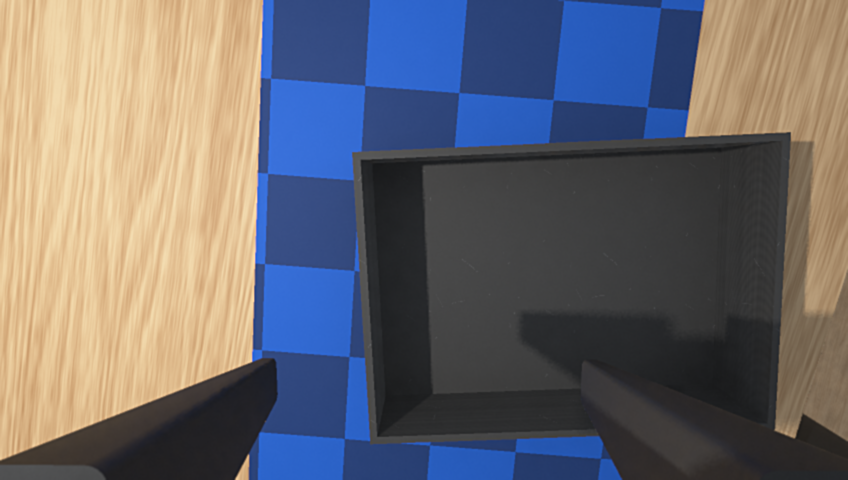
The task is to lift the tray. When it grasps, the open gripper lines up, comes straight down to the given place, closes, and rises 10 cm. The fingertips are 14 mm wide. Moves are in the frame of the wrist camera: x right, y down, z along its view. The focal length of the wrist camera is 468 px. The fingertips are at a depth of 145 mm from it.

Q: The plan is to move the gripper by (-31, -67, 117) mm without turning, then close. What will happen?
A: It's held firmly, and lifts cleanly.

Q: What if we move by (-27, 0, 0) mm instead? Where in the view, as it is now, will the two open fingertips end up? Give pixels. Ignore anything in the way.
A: (190, 378) and (493, 380)

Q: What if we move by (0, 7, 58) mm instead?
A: (318, 354) and (536, 355)

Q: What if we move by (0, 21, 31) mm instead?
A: (302, 411) and (553, 412)

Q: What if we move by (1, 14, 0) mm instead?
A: (279, 424) and (583, 426)

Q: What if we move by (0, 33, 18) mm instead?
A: (293, 458) and (563, 460)

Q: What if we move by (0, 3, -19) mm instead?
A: (254, 411) and (605, 413)

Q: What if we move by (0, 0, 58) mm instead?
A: (319, 338) and (535, 339)
